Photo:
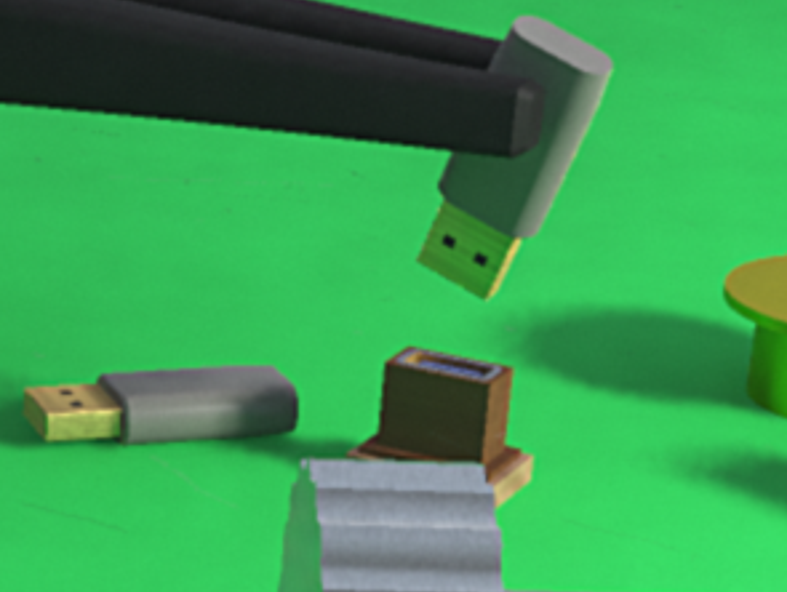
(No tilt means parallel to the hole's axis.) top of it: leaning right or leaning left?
right

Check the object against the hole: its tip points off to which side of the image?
Left

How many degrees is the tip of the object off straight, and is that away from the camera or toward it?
15°, away from the camera

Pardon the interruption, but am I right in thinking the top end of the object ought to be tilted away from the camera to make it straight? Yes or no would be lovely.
Yes
